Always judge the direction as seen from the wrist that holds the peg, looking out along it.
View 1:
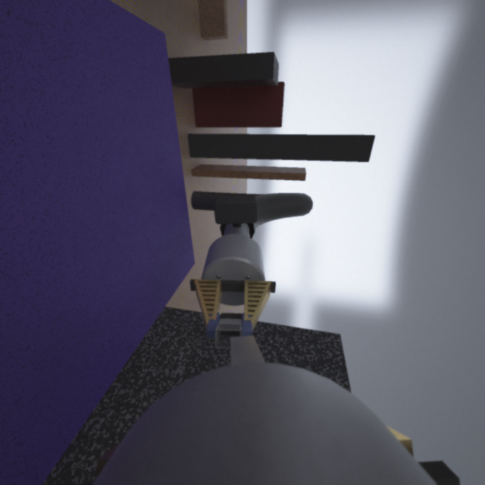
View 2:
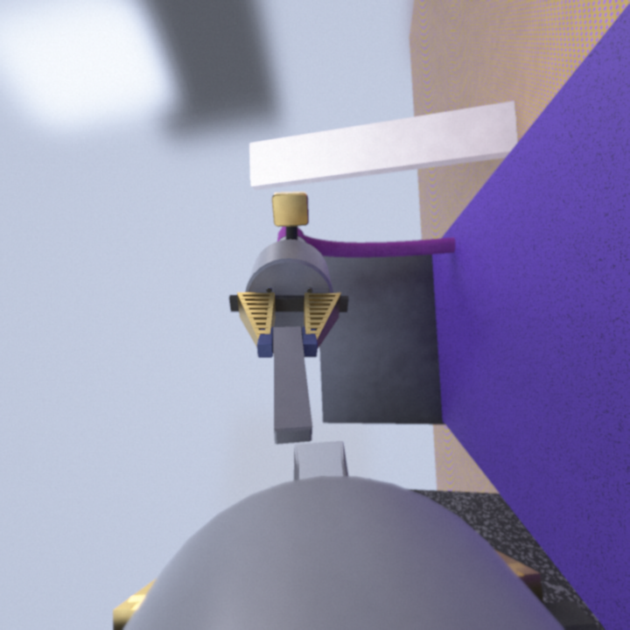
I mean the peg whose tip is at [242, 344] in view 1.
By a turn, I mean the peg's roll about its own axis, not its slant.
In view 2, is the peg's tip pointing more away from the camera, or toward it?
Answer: Toward
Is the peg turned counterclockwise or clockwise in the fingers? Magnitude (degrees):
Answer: Counterclockwise, 0.1°
